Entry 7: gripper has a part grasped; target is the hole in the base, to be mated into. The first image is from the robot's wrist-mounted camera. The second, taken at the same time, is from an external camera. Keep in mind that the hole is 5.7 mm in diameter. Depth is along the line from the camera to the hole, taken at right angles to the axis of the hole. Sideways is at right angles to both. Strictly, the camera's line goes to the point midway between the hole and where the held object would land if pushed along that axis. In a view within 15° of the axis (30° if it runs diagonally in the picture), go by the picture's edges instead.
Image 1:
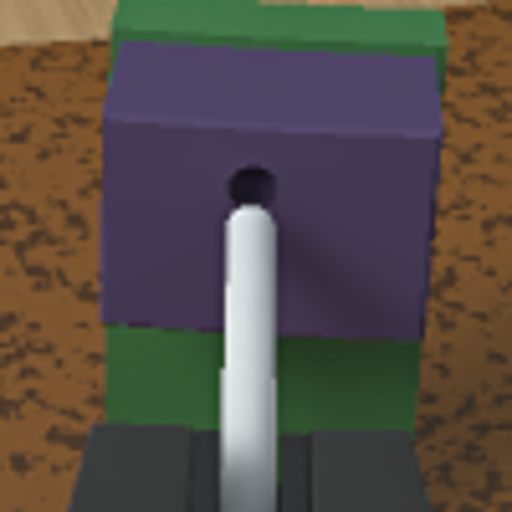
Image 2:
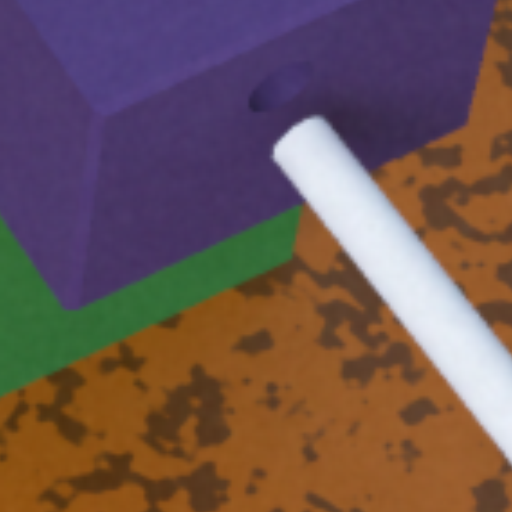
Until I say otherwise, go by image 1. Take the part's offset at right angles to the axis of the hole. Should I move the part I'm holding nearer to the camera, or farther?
I should move it nearer.
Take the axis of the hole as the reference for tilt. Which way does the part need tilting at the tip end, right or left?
Right
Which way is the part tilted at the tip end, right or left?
Left
